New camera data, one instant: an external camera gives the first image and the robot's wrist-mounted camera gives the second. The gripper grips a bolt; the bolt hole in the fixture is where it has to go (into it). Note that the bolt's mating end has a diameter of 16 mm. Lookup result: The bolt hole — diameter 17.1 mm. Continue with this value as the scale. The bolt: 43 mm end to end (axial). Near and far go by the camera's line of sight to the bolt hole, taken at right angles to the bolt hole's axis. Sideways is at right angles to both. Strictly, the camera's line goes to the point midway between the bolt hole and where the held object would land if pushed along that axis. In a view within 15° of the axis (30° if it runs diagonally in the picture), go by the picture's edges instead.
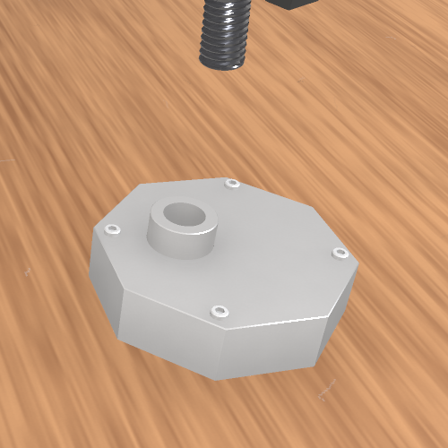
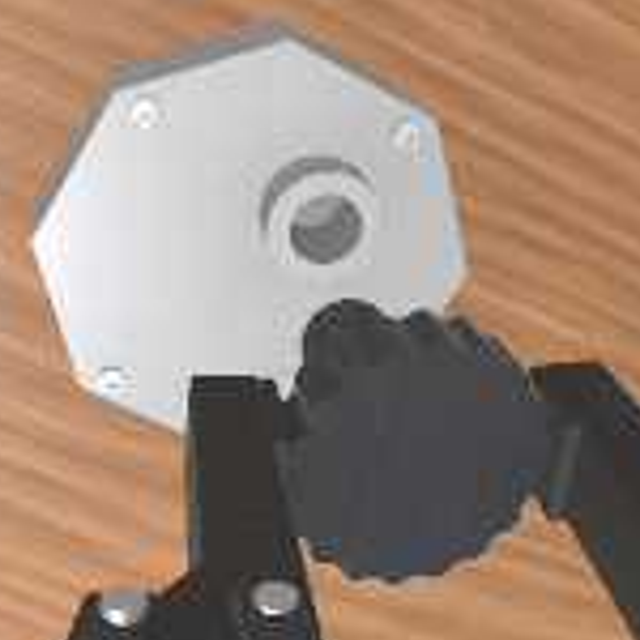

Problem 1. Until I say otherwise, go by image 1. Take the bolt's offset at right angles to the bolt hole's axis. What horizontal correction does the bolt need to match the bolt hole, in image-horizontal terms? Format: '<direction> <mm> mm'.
left 4.0 mm

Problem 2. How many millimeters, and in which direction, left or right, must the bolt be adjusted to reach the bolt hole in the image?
4.0 mm, left

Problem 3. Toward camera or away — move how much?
14.7 mm away from the camera.

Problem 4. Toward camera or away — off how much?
14.7 mm toward the camera.

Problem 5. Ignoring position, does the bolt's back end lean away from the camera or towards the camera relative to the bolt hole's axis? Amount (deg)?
1° towards

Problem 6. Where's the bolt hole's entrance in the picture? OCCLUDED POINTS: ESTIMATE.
(184, 214)

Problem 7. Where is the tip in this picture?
(221, 61)

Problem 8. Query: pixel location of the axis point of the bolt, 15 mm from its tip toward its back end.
(225, 20)

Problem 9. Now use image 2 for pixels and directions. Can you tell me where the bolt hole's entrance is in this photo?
(326, 229)

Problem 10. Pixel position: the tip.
(344, 340)

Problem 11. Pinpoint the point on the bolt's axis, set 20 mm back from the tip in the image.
(376, 393)

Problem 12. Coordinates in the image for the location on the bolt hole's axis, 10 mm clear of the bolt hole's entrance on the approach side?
(334, 246)

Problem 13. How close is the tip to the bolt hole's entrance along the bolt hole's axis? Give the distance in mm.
73.0 mm

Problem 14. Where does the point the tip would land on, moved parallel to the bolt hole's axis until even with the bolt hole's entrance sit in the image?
(277, 190)

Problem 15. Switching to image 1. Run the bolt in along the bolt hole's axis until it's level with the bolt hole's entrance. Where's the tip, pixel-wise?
(191, 236)

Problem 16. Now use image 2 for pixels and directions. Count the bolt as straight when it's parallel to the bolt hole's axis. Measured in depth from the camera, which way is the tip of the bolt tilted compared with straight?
Away from the camera

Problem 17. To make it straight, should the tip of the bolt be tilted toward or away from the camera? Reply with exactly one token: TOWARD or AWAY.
TOWARD
